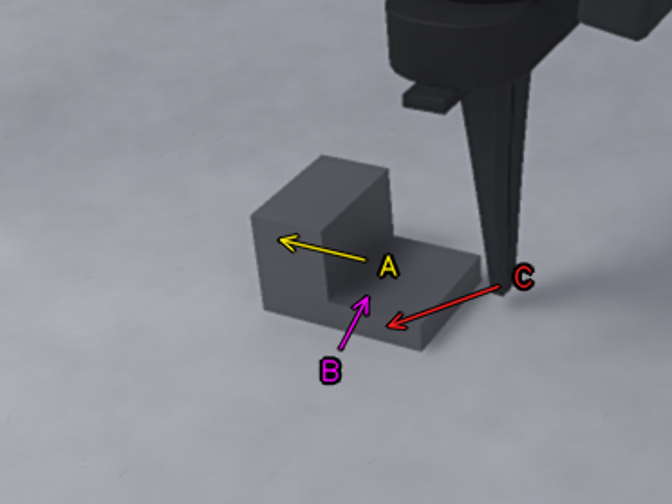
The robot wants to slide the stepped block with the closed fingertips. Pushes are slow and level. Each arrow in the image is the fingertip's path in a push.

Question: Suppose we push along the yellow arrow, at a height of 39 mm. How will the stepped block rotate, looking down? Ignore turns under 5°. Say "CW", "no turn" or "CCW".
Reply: CW
